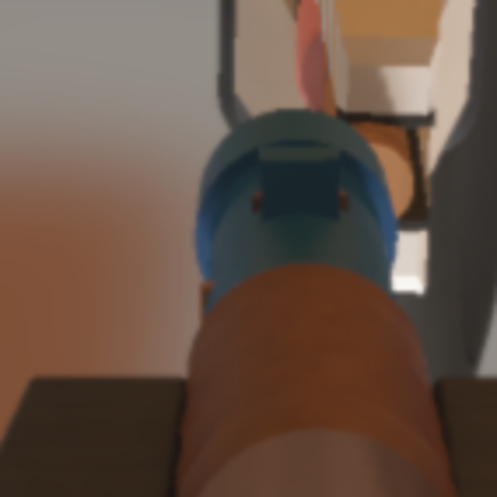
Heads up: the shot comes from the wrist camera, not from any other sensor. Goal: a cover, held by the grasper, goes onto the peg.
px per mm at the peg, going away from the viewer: 10.3
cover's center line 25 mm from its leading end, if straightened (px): (290, 330)
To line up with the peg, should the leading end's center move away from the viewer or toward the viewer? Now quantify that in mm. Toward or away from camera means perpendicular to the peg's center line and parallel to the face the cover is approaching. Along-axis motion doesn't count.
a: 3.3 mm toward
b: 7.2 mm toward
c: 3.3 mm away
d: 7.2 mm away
c
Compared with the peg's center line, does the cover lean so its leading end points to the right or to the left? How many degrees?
1.9 deg left
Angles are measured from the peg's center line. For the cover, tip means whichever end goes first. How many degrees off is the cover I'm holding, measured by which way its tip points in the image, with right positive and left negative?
-1.9°
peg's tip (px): (369, 185)
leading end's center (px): (293, 199)
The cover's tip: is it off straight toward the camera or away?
Away, by 4.4°.
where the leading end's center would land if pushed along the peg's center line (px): (295, 153)
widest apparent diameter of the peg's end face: 88 px
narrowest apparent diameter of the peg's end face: 83 px
